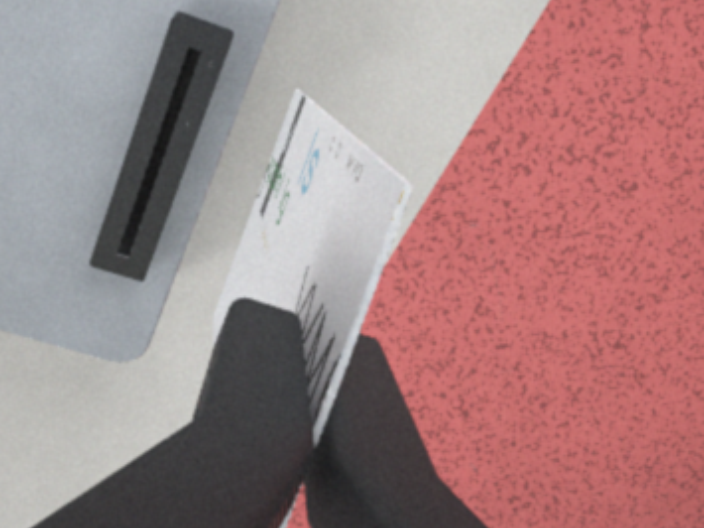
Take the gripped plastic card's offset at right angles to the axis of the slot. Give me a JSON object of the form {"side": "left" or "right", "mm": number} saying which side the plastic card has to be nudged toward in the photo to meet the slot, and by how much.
{"side": "left", "mm": 24.3}
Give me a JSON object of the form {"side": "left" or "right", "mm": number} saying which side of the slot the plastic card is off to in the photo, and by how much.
{"side": "right", "mm": 24.3}
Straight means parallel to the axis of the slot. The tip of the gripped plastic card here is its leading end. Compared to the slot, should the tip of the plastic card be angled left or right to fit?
Right.
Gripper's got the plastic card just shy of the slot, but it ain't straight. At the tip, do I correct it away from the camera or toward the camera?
Toward
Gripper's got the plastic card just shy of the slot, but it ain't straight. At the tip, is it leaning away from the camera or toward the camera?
Away
